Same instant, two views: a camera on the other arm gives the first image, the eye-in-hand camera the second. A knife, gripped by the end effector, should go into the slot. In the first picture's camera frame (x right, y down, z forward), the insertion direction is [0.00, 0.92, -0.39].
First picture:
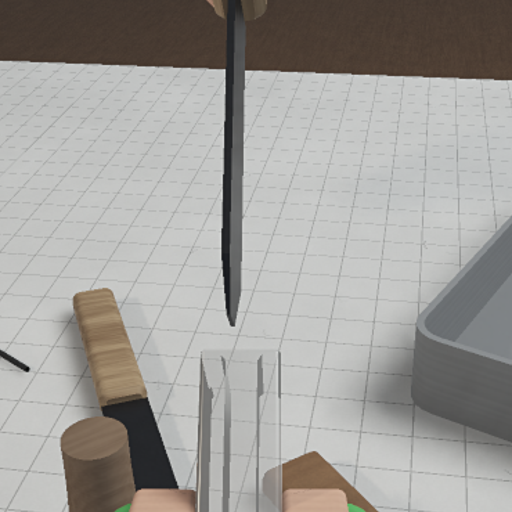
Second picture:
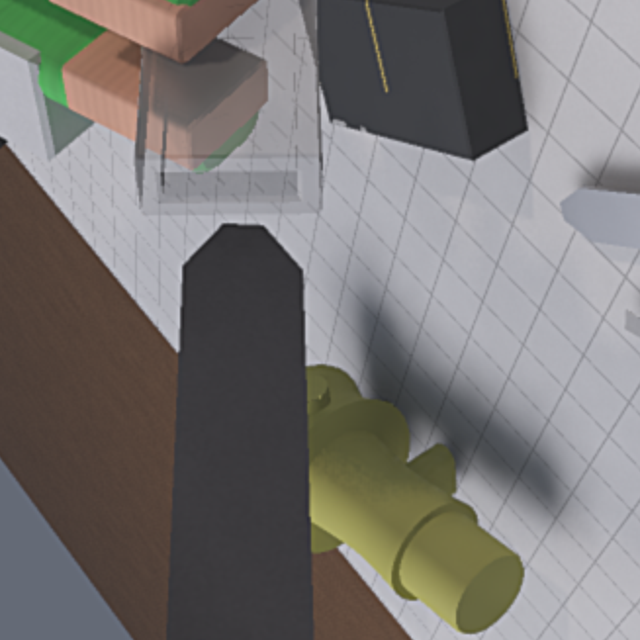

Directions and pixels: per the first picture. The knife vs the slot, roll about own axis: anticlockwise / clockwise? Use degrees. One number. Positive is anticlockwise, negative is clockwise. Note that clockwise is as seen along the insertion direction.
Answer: -5
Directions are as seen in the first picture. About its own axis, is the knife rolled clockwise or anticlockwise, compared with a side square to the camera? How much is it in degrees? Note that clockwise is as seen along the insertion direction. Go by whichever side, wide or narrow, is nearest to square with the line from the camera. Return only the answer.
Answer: Clockwise, 8°
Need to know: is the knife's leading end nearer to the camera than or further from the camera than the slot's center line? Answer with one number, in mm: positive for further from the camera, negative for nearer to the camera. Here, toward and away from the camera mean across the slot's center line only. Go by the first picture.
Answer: 2.0
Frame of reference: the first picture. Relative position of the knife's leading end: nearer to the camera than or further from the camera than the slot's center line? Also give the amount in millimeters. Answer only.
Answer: Further, 2.0 mm
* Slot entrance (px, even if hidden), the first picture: (243, 375)
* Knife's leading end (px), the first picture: (230, 320)
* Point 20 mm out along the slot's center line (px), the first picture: (245, 253)
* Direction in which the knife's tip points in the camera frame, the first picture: [0.00, 0.92, -0.39]
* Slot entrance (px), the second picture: (229, 187)
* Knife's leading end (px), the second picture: (243, 225)
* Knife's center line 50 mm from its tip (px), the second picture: (240, 558)
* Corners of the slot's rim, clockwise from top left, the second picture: (160, 175), (297, 174), (297, 198), (163, 199)
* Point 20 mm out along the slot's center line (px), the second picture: (228, 298)
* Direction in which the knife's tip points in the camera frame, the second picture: [-0.03, -0.81, 0.58]
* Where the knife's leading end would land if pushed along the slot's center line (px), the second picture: (243, 174)
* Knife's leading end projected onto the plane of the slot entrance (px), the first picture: (229, 379)
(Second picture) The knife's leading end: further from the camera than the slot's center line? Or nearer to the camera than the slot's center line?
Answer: Nearer
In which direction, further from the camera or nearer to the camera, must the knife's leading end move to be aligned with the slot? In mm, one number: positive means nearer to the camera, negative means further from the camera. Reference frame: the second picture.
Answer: -2.3
